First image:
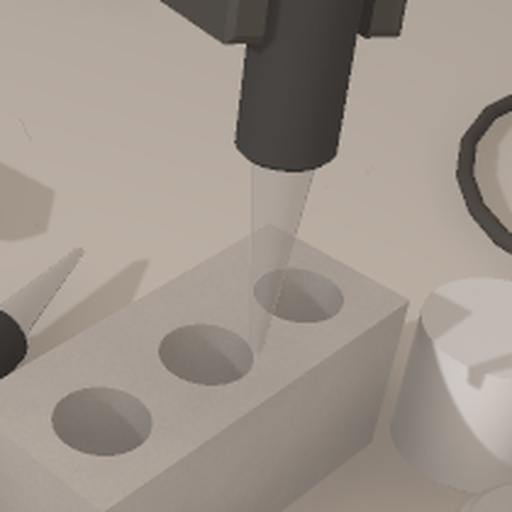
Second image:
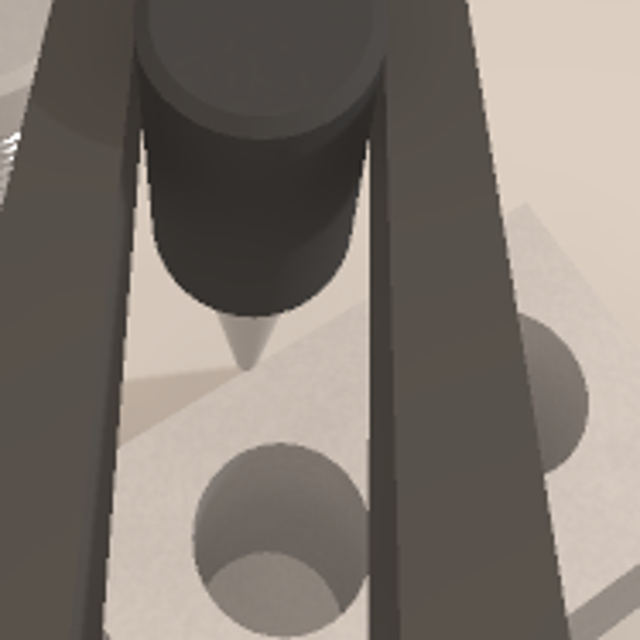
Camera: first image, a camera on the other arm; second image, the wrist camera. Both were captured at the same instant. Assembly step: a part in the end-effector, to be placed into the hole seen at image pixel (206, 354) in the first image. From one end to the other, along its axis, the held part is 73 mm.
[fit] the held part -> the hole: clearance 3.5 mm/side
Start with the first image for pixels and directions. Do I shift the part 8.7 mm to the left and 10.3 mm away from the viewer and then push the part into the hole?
No. Swing the part's back end 5 degrees toward the viewer, pivoting on its tip. Then make that move, and slide it straight in.
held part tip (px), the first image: (256, 349)
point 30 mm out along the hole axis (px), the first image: (224, 220)
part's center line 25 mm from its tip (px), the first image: (274, 223)
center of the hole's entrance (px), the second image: (282, 536)
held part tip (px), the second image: (246, 359)
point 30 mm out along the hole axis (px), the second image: (298, 429)
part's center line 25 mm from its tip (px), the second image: (250, 274)
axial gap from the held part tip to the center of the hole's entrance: 11.3 mm
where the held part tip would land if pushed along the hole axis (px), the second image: (243, 401)
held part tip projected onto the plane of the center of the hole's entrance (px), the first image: (247, 397)
